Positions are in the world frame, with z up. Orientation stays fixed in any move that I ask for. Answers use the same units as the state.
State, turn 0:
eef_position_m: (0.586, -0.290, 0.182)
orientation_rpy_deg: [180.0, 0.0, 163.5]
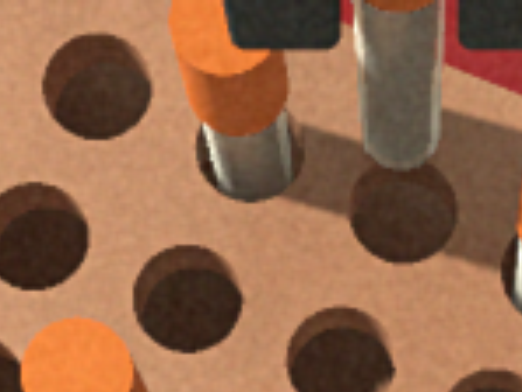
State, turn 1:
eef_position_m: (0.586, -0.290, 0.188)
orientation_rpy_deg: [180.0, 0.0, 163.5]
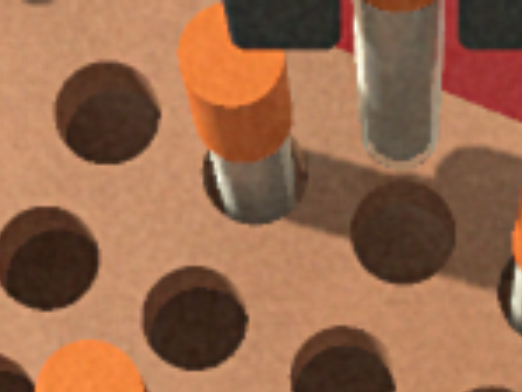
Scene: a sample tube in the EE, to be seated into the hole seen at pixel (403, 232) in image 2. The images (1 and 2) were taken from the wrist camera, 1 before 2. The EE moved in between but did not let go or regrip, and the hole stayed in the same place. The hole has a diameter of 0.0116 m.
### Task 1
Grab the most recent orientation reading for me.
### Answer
[180.0, 0.0, 163.5]

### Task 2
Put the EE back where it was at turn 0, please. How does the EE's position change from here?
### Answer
(0.000, 0.000, -0.006)
